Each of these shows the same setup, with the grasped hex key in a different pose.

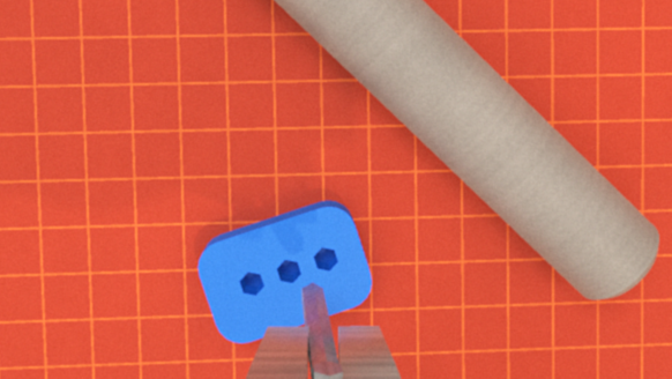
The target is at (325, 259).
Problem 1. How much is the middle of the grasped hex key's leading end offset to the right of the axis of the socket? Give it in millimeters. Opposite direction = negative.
-3
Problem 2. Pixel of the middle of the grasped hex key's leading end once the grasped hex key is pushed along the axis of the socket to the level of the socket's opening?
(312, 271)

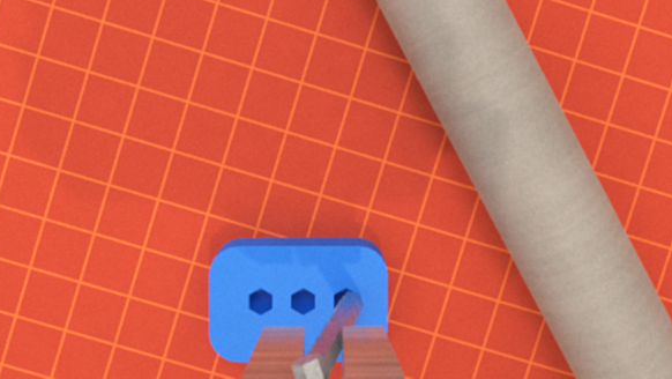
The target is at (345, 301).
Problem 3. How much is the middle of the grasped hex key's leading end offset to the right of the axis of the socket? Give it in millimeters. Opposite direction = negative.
1
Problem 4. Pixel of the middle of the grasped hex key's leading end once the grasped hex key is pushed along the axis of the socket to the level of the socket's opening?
(352, 301)

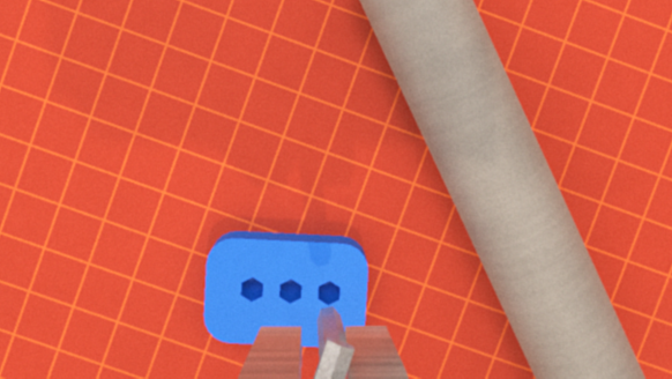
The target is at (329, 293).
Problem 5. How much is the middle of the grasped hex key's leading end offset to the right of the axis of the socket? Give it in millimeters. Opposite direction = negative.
0
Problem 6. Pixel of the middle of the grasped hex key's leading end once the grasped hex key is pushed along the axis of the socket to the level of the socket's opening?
(328, 292)

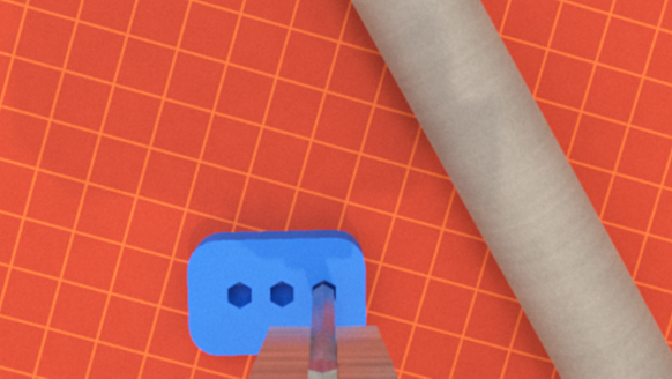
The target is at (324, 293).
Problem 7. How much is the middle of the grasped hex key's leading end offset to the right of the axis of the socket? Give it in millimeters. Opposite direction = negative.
0
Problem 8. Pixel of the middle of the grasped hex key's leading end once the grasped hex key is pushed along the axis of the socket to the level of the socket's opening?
(323, 293)

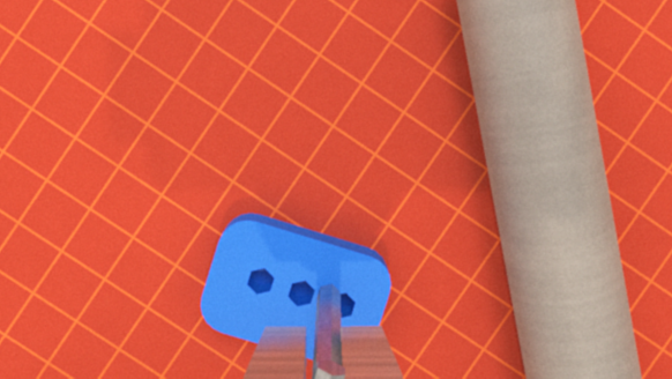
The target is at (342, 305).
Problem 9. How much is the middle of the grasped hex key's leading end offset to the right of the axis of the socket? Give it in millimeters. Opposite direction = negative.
-3
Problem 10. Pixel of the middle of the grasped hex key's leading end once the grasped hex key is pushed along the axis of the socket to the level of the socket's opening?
(328, 294)

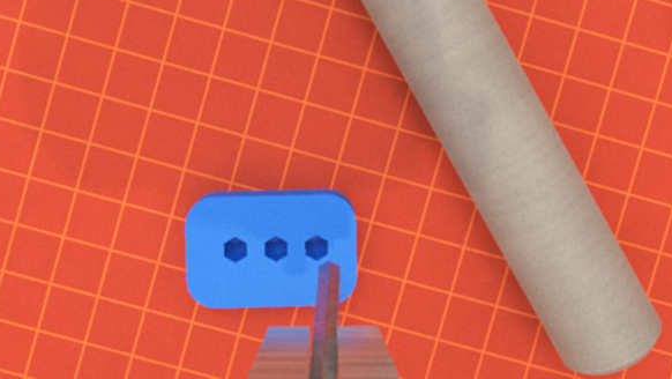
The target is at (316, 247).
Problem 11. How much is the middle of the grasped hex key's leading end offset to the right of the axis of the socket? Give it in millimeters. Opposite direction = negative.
3
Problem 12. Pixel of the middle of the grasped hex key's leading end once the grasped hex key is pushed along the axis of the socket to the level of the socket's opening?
(329, 259)
